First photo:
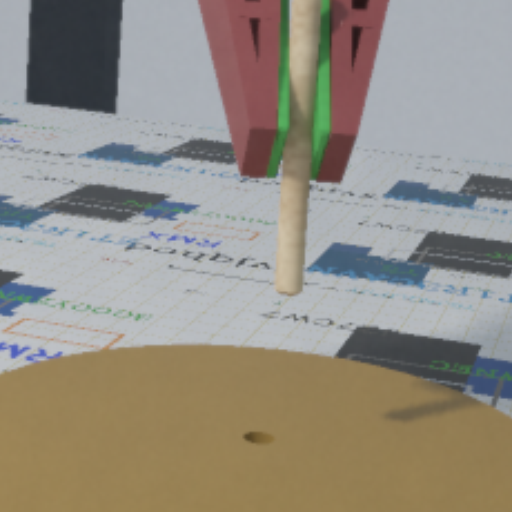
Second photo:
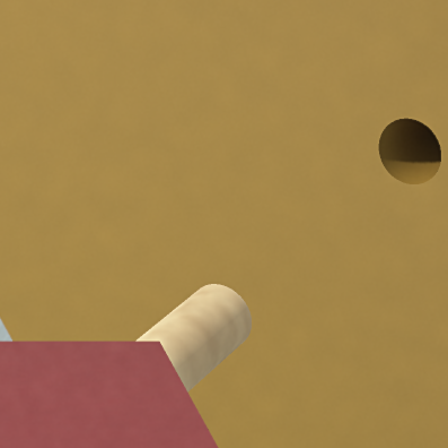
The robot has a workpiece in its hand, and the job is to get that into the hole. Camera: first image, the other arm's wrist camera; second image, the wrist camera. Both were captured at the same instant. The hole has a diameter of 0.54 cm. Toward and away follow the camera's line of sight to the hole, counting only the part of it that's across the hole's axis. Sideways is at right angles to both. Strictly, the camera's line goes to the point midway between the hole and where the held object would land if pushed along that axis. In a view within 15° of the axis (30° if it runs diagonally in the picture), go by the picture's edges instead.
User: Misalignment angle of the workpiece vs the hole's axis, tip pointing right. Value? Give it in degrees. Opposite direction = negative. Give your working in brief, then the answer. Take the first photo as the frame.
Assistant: Tip at [288, 293]
30 mm back along its center line: [299, 113]
If it were straight, that would be at [304, 115]
The difference has a component of 4.9 px left
At about 6.17 px/mm, that's 4.9 / 6.17 = 0.8 mm
Its back end leans asin(0.8 / 30) = 2° that way, so its tip points right
Answer: 2
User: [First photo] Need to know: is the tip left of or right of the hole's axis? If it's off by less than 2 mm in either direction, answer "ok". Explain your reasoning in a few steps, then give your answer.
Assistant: Tip at [288, 293], hole at [259, 437]
Gap along the axis ≈ 25.7 mm
Pushed straight in, it lands at [275, 438]
Its miss has a component of 16.0 px right
Scale that way ≈ 5.87 px/mm
Offset = 16.0 / 5.87 = 2.7 mm
Answer: right
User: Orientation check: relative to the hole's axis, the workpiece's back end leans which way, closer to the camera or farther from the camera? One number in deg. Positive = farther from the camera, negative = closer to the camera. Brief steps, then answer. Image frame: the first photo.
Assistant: If it were straight, the workpiece would be seen about 75° from end-on
It's seen about 80° from end-on
Its back end leans 80 - 75 = 5° farther from the camera, so its tip points closer to the camera
Answer: 5
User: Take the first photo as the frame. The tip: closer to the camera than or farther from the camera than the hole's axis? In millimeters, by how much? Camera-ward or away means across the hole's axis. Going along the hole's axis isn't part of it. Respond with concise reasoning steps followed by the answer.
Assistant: The first photo: tip at [288, 293], hole at [259, 437]
The second photo: tip at [225, 311], hole at [409, 151]
Let g be the gap along the axis, d the offset away from the first photo's camera, and s the offset to the right in the first photo
s ≈ 2.7 mm
In the first photo it looks 24.1 mm out along the axis: 0.93 g + 0.37 d = 24.1
In the second photo it looks 2.0 mm across the axis (down is positive): 0.81 d + 0.59 s = 2.0
Solving: g = 25.7 mm, d = 0.5 mm
Answer: farther, 0.5 mm
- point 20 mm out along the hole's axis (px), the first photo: [268, 325]
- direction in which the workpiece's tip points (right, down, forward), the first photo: [-0.06, 0.99, 0.15]
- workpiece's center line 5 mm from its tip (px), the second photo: [189, 342]
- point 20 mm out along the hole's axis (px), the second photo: [272, 245]
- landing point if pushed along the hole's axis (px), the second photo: [406, 184]
